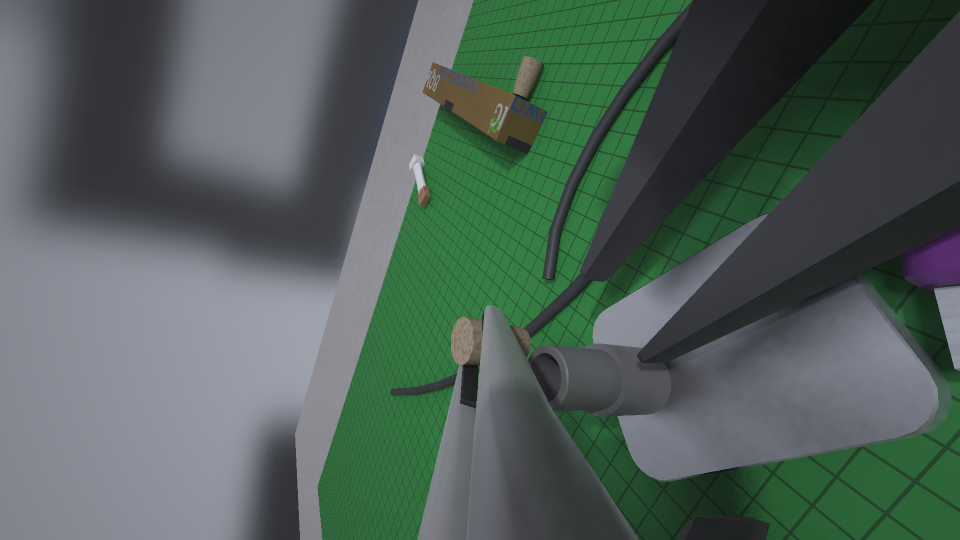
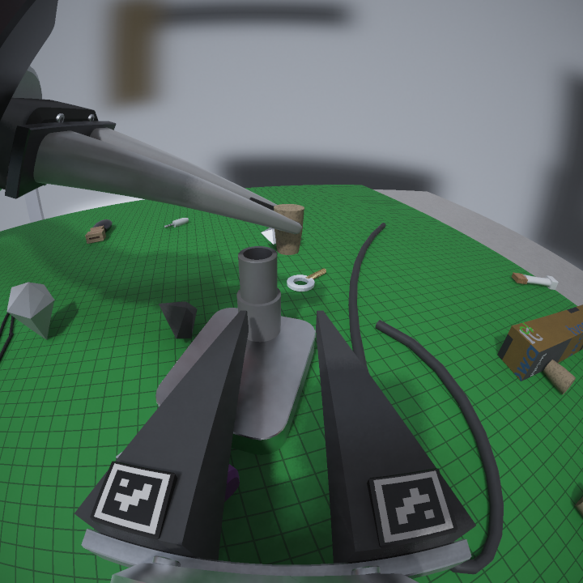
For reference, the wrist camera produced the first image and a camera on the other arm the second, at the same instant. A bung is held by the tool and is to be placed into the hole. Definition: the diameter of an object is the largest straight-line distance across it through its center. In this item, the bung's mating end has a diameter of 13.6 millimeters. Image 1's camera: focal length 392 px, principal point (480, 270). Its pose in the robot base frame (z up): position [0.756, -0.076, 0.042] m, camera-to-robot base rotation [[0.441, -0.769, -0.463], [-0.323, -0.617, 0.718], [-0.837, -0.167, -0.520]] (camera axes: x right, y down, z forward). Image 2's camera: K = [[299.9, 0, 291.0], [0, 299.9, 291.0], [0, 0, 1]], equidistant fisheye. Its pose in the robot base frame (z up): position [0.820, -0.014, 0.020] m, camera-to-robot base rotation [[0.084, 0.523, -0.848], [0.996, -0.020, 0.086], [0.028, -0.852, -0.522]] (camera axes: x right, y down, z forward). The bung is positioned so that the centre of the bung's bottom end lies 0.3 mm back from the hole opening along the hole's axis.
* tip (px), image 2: (287, 250)
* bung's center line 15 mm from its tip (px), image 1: (482, 341)
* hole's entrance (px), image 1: (544, 377)
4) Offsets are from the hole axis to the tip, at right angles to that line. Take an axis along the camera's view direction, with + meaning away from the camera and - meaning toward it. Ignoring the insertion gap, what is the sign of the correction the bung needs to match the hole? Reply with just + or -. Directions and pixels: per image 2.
-
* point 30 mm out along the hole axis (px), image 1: (458, 374)
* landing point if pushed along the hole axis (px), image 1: (521, 344)
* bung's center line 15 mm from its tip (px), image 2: (288, 222)
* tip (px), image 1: (520, 344)
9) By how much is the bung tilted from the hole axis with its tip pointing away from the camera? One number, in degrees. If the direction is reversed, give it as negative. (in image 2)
-1.7
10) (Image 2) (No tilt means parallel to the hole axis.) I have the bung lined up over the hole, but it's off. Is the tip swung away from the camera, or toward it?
Toward the camera.
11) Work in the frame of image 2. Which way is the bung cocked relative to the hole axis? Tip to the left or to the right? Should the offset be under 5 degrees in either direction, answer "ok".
ok
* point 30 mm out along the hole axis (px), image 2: (256, 193)
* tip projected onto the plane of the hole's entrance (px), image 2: (287, 251)
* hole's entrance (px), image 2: (257, 253)
